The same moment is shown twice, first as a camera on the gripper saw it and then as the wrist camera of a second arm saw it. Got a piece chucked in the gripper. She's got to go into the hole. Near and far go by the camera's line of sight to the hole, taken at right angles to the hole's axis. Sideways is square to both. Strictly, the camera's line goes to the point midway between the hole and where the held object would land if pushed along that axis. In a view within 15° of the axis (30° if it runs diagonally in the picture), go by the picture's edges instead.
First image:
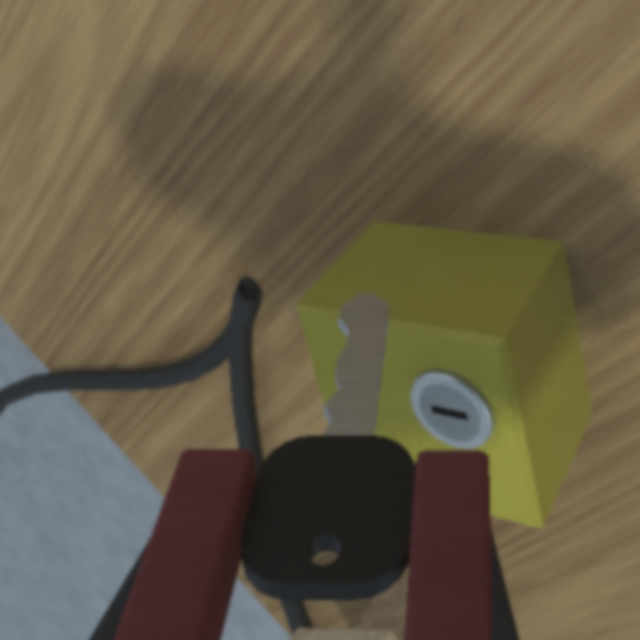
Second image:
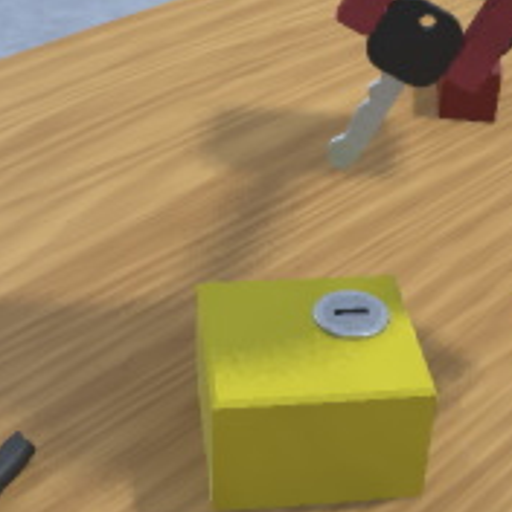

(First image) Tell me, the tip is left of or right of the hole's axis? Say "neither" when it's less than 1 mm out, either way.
Left

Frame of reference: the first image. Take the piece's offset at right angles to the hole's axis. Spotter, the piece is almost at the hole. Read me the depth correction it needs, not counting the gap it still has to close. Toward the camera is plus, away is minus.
-33.6 mm

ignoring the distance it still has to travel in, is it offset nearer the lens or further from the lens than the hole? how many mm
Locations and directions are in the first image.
nearer the lens, 33.6 mm

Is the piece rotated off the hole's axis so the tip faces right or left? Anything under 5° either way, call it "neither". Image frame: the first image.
Left

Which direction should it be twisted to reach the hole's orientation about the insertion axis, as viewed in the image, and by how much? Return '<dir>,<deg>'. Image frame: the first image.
counterclockwise,12

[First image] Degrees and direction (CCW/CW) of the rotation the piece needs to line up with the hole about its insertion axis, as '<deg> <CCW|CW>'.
12 CCW

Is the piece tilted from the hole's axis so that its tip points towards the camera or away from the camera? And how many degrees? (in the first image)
Away, 13°

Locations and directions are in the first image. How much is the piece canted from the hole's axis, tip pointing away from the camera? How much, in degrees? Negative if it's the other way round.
13
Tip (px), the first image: (367, 297)
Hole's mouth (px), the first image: (449, 412)
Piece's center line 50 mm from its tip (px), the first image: (322, 571)
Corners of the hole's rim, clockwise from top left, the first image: (430, 404), (466, 412), (468, 420), (432, 413)
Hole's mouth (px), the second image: (351, 311)
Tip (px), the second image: (334, 164)
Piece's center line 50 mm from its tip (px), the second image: (431, 15)
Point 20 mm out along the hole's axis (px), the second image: (357, 244)
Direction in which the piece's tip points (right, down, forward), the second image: [-0.51, 0.74, 0.43]
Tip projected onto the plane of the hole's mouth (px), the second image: (330, 221)
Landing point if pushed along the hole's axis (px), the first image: (416, 239)
